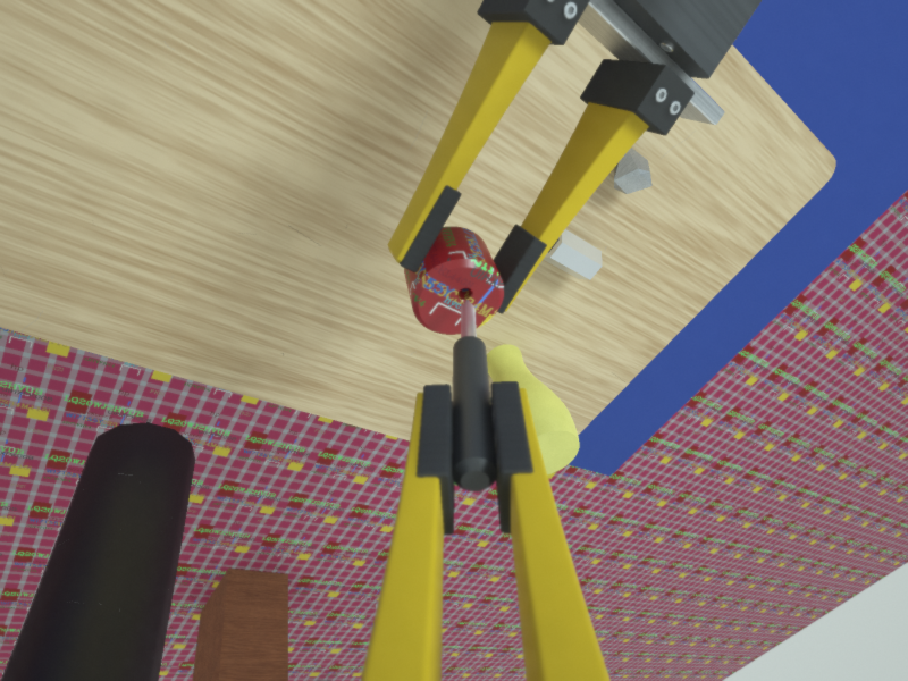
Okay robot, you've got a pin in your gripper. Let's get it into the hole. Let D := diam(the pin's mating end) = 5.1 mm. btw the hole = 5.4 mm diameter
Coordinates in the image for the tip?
(467, 300)
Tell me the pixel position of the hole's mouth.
(465, 294)
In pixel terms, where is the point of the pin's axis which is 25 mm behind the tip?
(468, 334)
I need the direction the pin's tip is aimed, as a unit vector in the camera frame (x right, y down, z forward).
[0.00, -0.50, 0.86]
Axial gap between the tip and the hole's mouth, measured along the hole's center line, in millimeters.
4 mm
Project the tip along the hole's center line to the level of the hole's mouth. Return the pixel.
(465, 294)
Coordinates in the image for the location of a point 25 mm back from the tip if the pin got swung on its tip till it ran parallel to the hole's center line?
(483, 345)
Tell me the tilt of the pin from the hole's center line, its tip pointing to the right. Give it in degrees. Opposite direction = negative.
+7.5
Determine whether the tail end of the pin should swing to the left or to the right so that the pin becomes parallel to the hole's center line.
Right
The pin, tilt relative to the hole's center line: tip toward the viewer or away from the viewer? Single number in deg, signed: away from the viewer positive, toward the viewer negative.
+14.4
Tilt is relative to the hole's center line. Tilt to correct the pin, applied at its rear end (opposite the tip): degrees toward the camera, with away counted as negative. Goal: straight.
-14.4°
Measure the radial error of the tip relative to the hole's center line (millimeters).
0
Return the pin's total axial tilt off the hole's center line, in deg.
16.2
